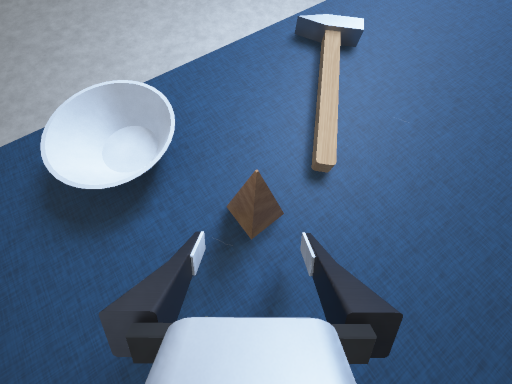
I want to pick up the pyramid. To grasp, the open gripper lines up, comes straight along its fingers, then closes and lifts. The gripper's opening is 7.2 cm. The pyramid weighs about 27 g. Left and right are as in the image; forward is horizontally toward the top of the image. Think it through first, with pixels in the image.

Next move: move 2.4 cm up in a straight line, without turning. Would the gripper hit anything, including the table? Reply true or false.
Path of the gripper's tip: (253, 240) to (253, 236)
Height above the table: 3.0 cm to 5.5 cm
Nothing is in the way.
Answer: false
